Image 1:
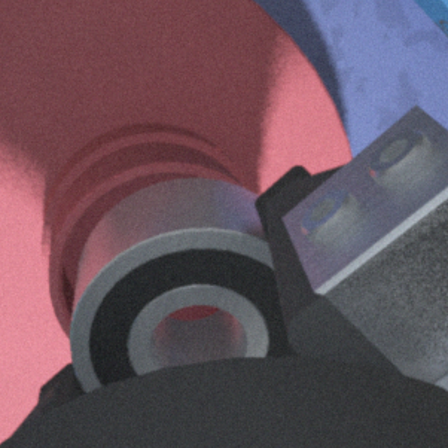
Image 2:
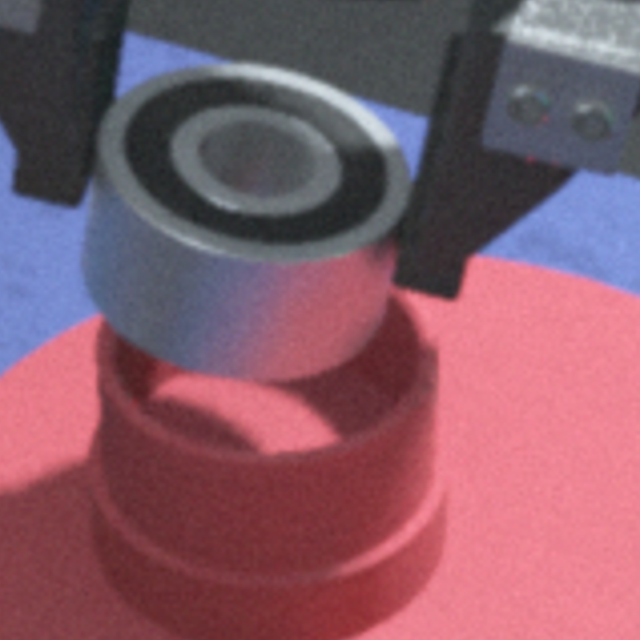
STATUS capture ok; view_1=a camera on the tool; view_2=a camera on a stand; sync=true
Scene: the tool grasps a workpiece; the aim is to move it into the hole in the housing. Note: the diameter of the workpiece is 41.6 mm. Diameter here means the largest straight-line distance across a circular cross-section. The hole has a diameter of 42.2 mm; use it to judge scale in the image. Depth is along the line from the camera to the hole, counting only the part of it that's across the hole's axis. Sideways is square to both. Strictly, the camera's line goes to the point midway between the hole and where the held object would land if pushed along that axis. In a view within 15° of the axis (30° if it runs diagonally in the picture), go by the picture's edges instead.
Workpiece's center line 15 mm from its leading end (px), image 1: (195, 327)
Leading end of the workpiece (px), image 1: (189, 284)
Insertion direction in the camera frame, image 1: [-0.09, -0.40, 0.91]
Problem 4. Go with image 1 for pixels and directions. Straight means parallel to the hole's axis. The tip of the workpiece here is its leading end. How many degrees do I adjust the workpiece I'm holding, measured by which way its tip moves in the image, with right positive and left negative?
-7°
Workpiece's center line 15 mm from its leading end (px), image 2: (250, 192)
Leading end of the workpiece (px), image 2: (234, 278)
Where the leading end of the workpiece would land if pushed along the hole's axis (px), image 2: (235, 342)
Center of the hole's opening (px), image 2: (268, 343)
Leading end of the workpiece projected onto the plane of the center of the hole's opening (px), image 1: (180, 263)
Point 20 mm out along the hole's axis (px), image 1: (181, 320)
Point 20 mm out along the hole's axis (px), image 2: (266, 231)
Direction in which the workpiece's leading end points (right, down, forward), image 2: [-0.23, 0.71, 0.67]
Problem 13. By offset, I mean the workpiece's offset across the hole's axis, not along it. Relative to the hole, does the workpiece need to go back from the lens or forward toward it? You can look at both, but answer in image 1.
Back from the lens, 2.4 mm.
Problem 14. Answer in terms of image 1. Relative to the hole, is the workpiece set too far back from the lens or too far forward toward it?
Too far forward toward the lens, 2.4 mm.
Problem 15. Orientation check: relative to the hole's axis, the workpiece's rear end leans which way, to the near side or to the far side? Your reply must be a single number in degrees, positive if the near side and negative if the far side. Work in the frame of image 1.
-6
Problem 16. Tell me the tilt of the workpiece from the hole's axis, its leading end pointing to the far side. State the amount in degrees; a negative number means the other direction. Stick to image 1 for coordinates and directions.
-6
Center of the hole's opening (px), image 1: (167, 280)
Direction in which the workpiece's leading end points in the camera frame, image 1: [0.00, -0.52, 0.85]
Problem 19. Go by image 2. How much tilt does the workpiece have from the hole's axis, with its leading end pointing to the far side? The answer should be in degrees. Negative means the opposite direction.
0
